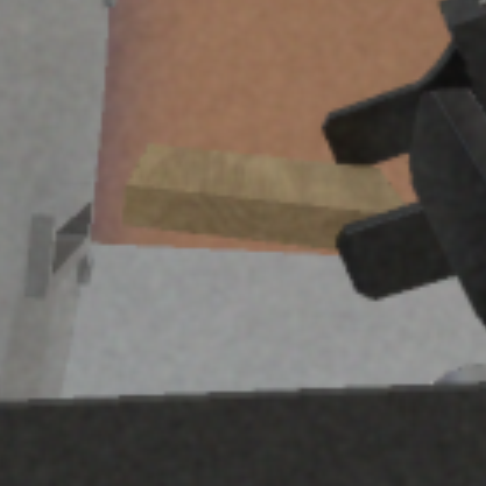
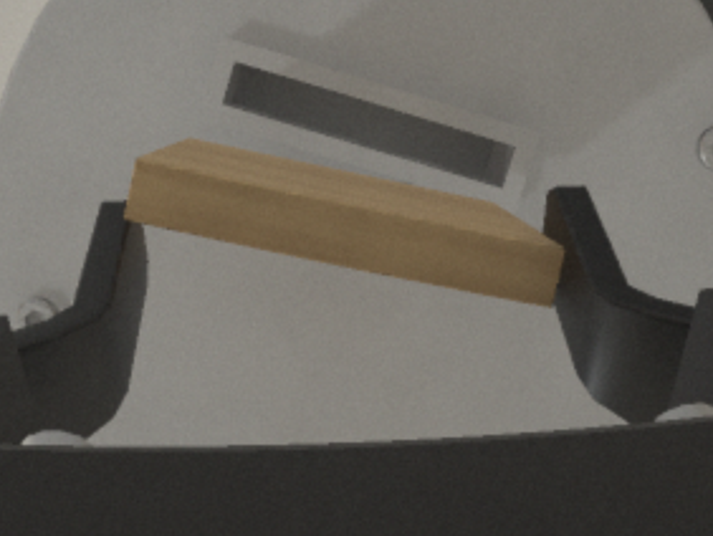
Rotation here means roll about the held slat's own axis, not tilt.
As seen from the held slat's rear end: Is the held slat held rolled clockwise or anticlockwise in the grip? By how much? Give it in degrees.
clockwise, 14 degrees

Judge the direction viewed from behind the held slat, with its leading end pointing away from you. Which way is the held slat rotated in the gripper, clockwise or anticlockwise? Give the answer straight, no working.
clockwise

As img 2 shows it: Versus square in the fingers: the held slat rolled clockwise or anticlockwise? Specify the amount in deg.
clockwise, 14 degrees
